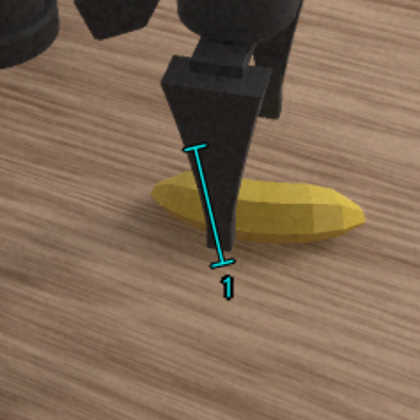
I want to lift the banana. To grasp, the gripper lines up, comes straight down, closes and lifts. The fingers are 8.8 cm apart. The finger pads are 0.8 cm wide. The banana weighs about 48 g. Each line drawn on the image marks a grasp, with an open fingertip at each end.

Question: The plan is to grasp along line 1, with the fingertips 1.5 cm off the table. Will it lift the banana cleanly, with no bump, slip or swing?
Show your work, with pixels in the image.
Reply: Open fingertips: [195, 147] and [222, 263]
Way in: clear.
The fingers overlap it by 1.1 cm from their tips.
They meet a corner or a slope.
That's too steep for friction to hold.
Answer: No.
